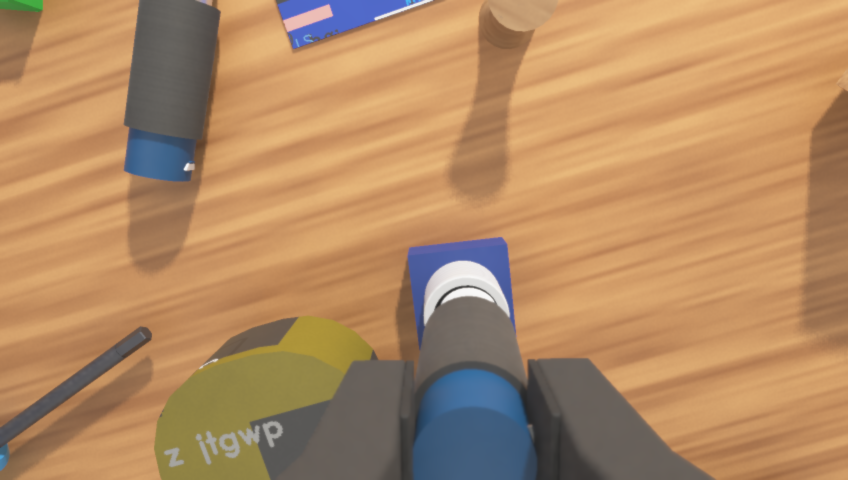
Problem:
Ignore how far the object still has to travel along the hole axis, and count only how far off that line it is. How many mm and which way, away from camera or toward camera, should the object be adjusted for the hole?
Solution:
2.0 mm away from the camera.

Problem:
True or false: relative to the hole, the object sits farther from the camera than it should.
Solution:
False

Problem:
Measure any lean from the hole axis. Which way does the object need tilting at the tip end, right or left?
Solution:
Left

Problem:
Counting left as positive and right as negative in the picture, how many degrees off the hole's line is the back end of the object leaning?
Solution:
3°

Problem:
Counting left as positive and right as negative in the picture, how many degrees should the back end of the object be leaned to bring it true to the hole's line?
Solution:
-3°
